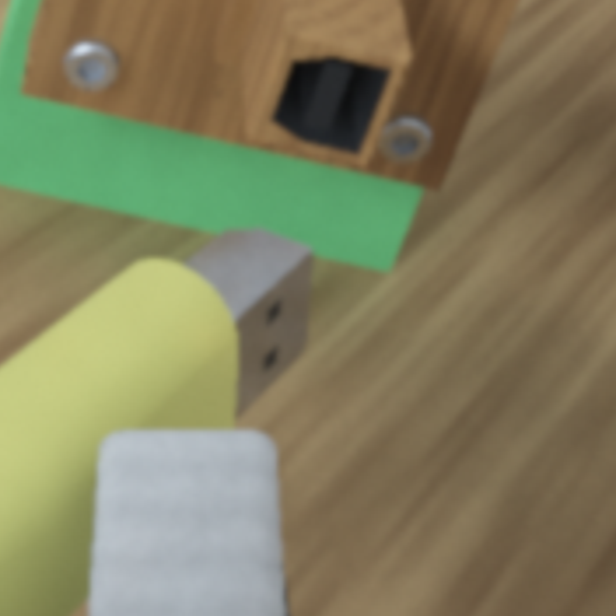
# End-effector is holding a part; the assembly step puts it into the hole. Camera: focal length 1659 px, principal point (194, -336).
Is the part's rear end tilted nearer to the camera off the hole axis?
yes
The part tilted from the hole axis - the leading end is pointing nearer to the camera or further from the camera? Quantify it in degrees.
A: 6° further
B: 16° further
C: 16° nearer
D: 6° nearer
B
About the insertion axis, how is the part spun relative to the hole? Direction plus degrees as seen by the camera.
CCW 16°
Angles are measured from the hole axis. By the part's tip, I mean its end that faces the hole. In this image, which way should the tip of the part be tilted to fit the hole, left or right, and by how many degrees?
Left, 31 degrees
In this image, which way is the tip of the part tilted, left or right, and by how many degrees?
Right, 31 degrees
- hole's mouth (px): (328, 101)
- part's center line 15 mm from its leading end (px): (152, 383)
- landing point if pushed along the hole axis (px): (259, 138)
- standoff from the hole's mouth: 16.1 mm
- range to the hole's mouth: 13.9 cm
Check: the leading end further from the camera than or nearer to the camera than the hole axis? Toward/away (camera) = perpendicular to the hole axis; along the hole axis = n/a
further
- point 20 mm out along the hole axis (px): (350, 279)
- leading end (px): (267, 280)
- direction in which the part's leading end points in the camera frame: [0.54, -0.14, 0.83]
